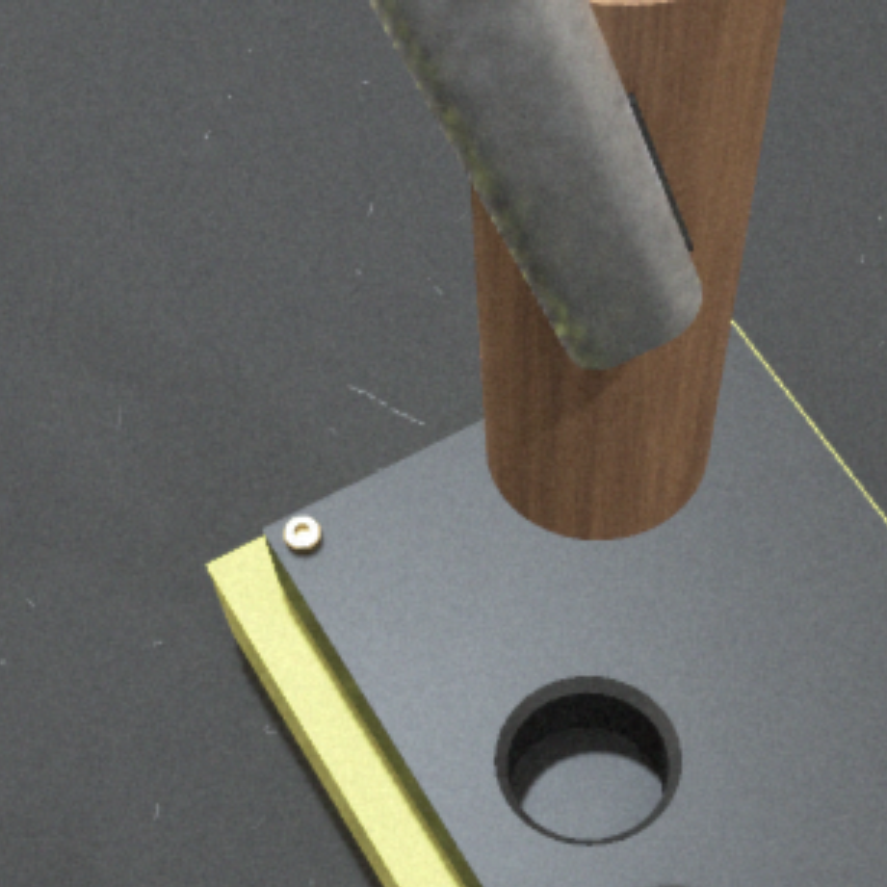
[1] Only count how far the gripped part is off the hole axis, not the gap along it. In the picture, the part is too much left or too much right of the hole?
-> Too much left
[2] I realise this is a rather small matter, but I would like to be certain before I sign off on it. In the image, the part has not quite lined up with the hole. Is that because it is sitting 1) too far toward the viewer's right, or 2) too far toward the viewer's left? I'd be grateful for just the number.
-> 2
